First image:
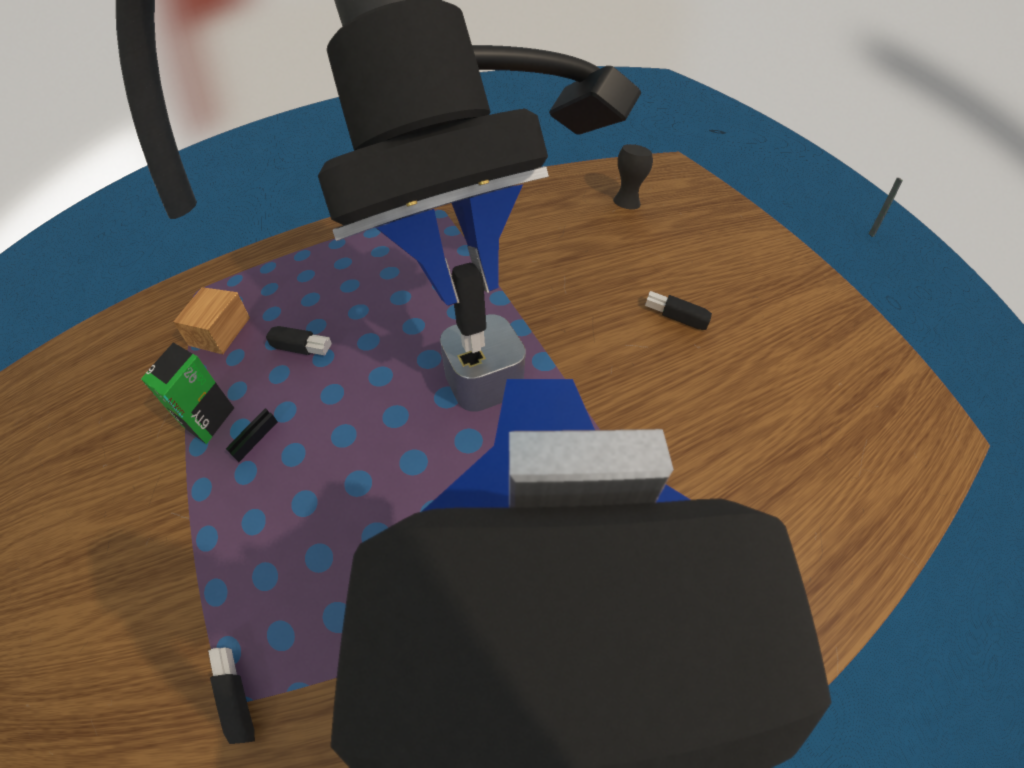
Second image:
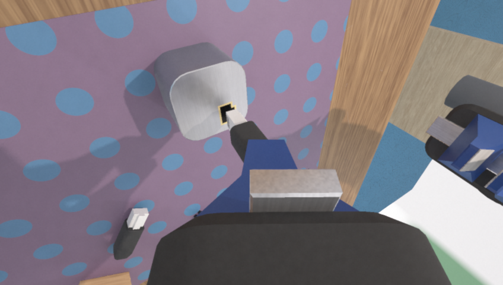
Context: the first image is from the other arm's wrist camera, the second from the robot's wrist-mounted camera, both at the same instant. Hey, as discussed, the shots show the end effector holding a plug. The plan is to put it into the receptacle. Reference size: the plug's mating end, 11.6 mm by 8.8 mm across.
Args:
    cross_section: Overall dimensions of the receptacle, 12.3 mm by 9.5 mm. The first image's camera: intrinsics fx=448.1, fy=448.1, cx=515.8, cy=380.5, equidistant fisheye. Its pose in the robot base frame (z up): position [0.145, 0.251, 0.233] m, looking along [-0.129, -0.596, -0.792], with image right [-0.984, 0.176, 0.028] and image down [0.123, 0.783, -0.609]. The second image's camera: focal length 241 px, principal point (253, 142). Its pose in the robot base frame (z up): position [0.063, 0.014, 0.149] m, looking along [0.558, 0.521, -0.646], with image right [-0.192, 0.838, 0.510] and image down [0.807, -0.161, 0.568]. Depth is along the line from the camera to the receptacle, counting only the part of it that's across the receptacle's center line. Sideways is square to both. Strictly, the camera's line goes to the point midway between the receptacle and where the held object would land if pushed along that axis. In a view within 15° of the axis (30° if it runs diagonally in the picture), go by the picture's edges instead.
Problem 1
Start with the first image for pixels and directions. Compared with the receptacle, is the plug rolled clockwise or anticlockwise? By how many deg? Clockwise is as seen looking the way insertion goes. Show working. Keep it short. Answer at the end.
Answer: Across its tip, its midline runs from (464, 348) to (482, 342)
Matched to the receptacle, that would run from (464, 349) to (482, 342)
So it's rolled about 1° clockwise
So: 1 degree clockwise
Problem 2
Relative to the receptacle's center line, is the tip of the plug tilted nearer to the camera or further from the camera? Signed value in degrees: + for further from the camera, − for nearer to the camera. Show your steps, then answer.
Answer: If it were straight, the plug would be seen about 42° from end-on
It's seen about 46° from end-on
Its back end leans 46 - 42 = 4° further from the camera, so its tip points nearer to the camera
So: -4
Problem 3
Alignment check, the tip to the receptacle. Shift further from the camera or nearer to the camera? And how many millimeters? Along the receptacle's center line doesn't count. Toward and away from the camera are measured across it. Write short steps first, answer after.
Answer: The first image: tip at (473, 345), receptacle at (471, 357)
The second image: tip at (231, 118), receptacle at (226, 113)
Let g be the gap along the axis, d the offset away from the first image's camera, and s the offset to the right in the first image
s ≈ 1.7 mm
In the first image it looks 6.4 mm out along the axis: 0.65 g + 0.76 d = 6.4
In the second image it looks 4.2 mm out along the axis: 0.65 g - 0.55 d - 0.53 s = 4.2
Solving: g = 8.7 mm, d = 1.0 mm
So: 1.0 mm nearer
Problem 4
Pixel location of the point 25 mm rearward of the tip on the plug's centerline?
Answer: (470, 312)
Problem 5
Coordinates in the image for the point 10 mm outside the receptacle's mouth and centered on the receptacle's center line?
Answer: (470, 345)
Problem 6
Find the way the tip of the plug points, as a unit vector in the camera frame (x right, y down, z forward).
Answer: [0.01, 0.66, 0.75]
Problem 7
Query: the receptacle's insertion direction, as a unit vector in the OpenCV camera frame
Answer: [-0.03, 0.61, 0.79]
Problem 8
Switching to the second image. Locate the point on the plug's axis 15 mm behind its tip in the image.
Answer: (242, 132)
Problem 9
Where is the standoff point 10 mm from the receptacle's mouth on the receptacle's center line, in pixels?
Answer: (233, 121)
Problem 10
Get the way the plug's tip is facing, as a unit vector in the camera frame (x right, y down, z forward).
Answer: [-0.44, -0.60, 0.67]
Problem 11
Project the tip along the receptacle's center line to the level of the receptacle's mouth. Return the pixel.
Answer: (225, 111)
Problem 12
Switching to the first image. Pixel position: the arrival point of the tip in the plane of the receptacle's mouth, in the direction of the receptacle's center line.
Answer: (474, 355)
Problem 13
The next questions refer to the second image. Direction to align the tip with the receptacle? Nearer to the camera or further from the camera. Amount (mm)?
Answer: 1.9 mm further
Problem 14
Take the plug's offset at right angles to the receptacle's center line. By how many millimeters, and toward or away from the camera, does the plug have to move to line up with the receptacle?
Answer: 1.9 mm away from the camera.
